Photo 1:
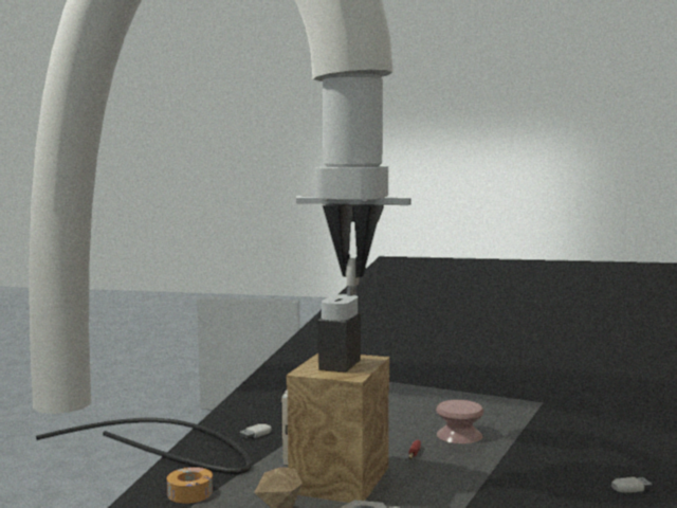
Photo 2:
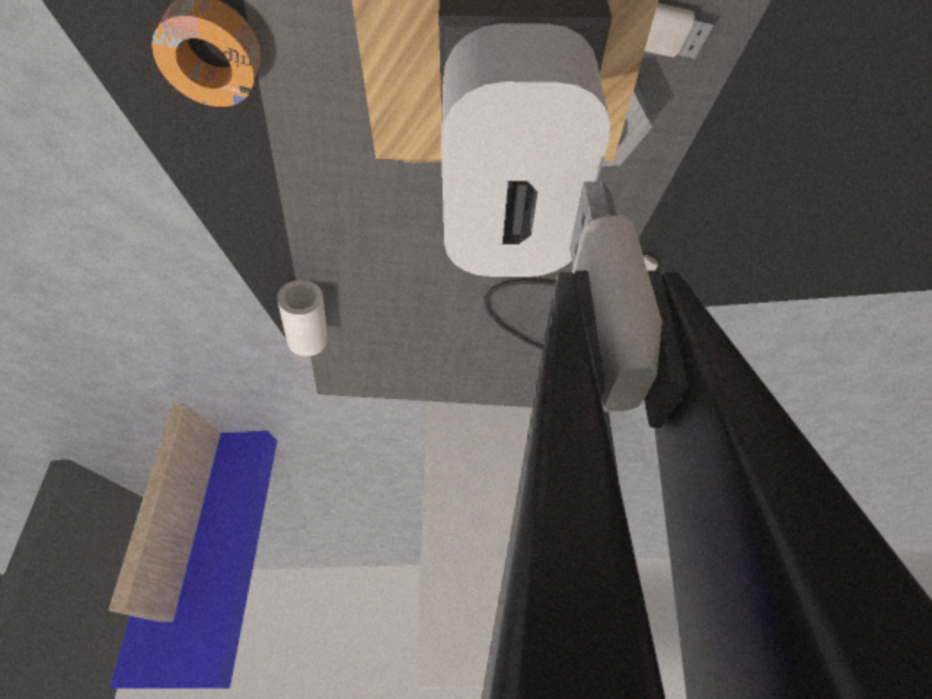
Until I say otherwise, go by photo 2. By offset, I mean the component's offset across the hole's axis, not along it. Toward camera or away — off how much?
1.5 mm toward the camera.
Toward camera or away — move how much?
1.5 mm away from the camera.
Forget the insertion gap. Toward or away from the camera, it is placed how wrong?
Too much toward the camera
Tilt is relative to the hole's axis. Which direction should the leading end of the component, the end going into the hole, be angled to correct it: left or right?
right
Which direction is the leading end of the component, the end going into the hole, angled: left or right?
left
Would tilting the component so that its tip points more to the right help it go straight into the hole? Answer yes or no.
yes
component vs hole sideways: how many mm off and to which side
11.2 mm, right
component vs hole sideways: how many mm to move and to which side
11.2 mm, left
